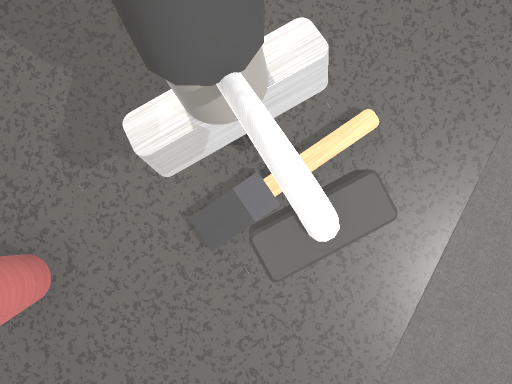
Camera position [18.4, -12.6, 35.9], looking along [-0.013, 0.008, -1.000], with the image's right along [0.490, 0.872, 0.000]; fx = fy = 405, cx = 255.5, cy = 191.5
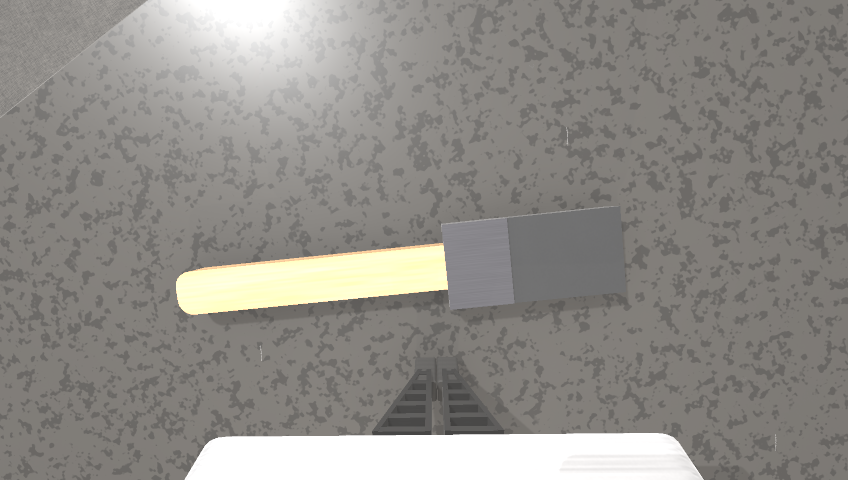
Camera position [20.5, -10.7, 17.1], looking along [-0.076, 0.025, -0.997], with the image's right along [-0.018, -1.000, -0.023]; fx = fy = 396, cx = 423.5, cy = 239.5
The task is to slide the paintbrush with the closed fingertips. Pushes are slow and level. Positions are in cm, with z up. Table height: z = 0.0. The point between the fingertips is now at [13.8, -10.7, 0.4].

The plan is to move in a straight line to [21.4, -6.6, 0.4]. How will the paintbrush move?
It slides, and turns clockwise by about 30° (seen from above).

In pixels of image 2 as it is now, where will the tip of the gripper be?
[334, 190]

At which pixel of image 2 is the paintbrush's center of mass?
[429, 267]

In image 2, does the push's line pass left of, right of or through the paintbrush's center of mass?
Left of it
